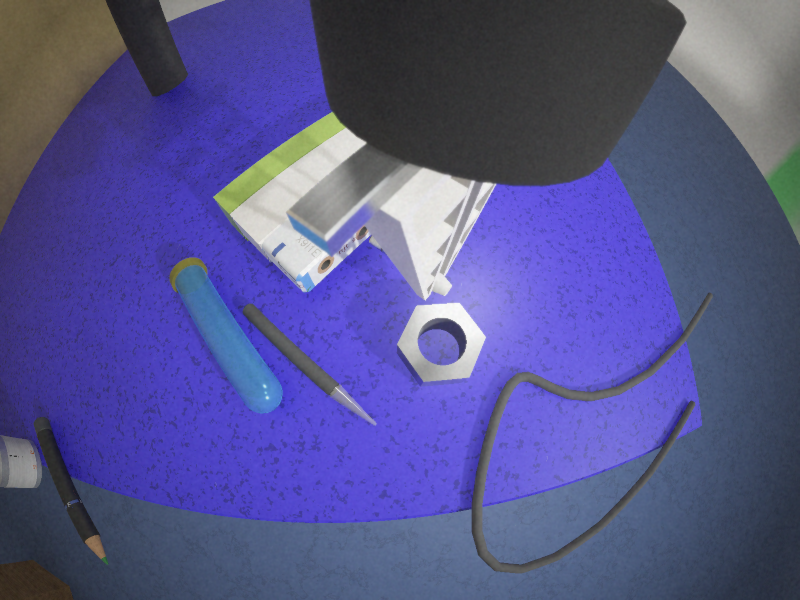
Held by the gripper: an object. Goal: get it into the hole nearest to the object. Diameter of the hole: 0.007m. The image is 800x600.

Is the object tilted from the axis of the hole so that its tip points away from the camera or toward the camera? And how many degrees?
2° toward
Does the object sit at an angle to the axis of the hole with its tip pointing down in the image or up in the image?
Down
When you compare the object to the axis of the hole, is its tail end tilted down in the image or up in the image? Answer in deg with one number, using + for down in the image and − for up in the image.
-3
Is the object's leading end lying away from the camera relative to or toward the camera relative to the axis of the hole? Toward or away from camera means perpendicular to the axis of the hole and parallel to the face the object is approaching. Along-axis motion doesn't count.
Toward
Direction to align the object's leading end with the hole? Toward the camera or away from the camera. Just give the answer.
Away
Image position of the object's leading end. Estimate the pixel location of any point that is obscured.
(371, 237)
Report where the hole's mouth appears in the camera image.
(363, 230)
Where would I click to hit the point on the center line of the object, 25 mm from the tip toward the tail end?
(408, 262)
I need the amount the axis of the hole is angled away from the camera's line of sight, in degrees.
63
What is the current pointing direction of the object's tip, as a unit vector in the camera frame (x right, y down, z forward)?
[-0.79, -0.58, 0.22]
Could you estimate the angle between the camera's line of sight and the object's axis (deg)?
67
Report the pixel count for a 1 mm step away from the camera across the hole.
0.8
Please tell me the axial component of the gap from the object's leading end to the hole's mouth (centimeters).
0.85
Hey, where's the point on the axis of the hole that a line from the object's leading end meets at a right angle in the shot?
(374, 239)
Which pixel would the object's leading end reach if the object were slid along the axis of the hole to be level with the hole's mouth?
(360, 229)
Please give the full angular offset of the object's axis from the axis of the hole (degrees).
4
